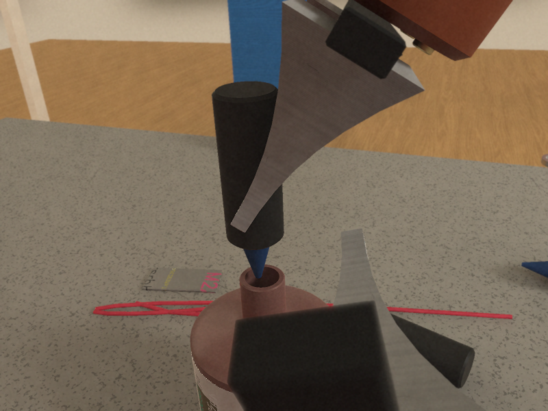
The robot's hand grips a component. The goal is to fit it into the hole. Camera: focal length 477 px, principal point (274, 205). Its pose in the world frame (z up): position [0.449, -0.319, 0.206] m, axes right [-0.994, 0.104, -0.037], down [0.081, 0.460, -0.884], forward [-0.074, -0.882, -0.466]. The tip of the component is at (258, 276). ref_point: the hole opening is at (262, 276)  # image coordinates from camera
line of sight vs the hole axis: 54°
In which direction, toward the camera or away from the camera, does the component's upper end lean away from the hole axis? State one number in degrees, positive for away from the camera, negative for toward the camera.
-1
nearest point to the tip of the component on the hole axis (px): (262, 276)
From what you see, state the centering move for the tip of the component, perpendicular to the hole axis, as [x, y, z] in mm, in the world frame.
[-1.3, 0.2, 0.0]
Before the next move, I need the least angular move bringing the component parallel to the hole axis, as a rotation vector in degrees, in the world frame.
[1, 0, 0]
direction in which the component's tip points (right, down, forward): [0.04, 0.87, 0.49]
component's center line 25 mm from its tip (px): (253, 212)
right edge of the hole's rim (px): (279, 275)
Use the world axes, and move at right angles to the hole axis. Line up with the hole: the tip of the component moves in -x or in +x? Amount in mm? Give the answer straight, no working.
1.3 mm -x
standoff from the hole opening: 0.2 mm
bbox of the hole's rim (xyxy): [244, 266, 279, 287]
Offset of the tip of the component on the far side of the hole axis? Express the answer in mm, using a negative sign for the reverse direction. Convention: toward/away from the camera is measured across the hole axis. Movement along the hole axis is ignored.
0.2
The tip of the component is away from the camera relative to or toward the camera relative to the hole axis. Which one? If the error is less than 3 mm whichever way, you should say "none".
none
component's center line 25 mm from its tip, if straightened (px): (254, 211)
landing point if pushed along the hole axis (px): (258, 276)
